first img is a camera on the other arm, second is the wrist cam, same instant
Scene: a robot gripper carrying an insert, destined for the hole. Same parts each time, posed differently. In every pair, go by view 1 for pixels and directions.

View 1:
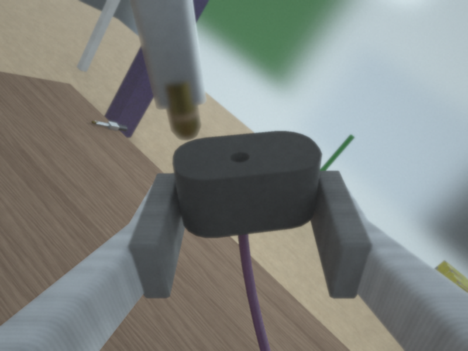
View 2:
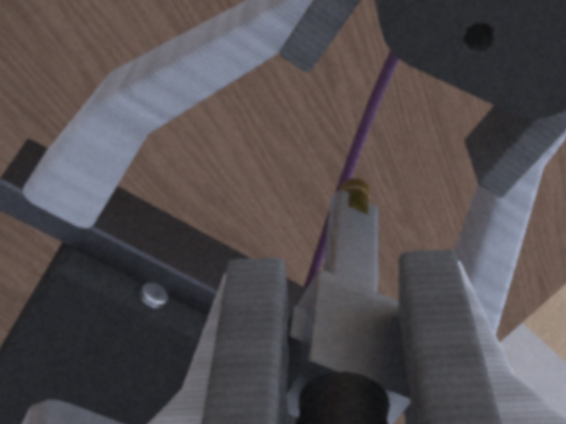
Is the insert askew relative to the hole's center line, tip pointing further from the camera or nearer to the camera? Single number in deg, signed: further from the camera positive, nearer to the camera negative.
4
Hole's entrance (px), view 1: [239, 156]

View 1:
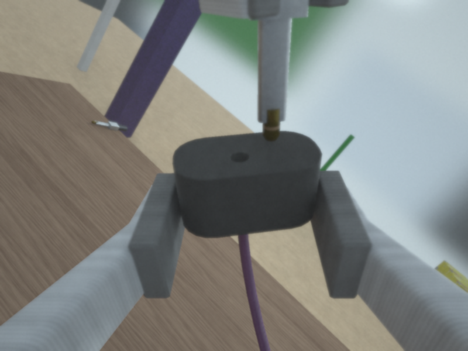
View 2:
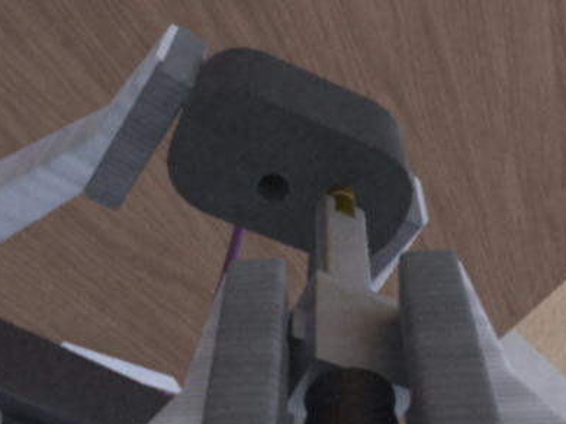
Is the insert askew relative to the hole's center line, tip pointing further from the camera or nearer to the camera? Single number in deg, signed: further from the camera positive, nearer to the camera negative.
0
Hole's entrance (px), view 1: [239, 156]

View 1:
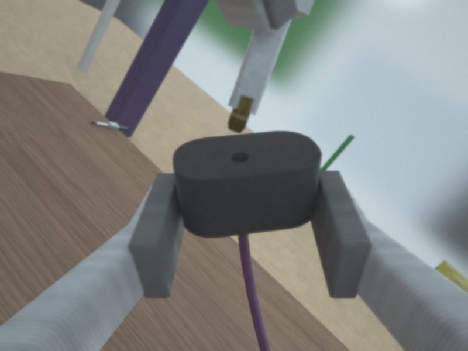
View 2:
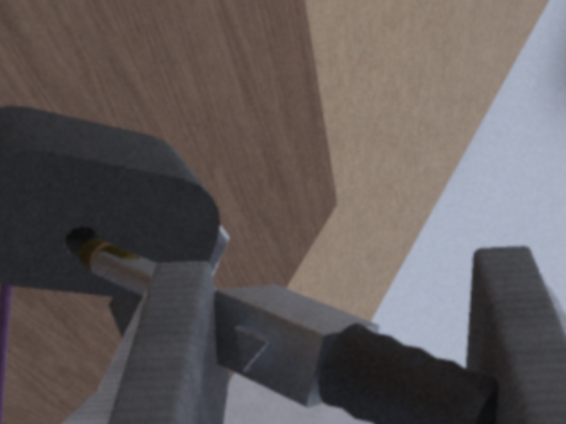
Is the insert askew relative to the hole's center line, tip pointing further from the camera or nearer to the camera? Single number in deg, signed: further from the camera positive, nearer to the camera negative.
-17
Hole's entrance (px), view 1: [239, 156]
